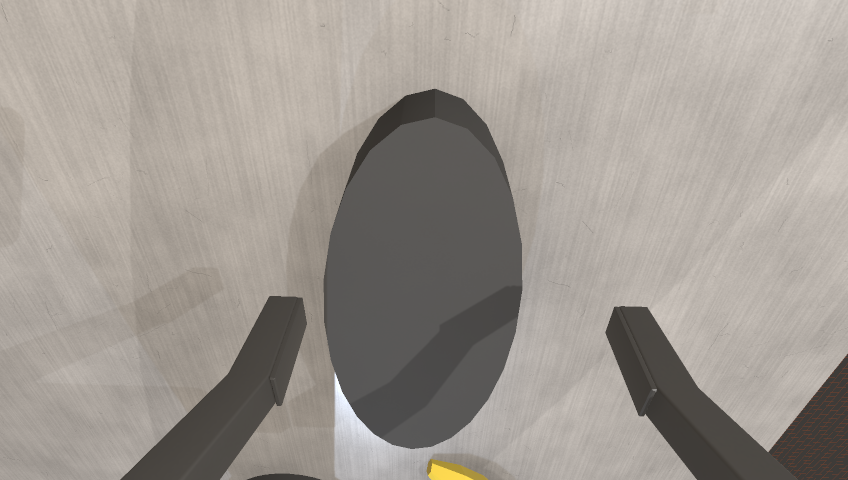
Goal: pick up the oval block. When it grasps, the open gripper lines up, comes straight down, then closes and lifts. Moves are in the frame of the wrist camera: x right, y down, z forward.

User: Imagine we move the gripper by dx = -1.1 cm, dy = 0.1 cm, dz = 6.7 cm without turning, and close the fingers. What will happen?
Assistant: It's held firmly, and lifts cleanly.

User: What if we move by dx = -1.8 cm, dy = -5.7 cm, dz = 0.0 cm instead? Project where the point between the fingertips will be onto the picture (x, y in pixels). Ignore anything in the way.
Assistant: (395, 122)

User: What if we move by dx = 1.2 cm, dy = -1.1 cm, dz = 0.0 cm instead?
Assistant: (498, 276)

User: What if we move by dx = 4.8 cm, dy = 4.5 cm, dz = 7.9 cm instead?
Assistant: (547, 383)

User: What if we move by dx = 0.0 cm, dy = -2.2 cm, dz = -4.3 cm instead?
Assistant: (471, 241)
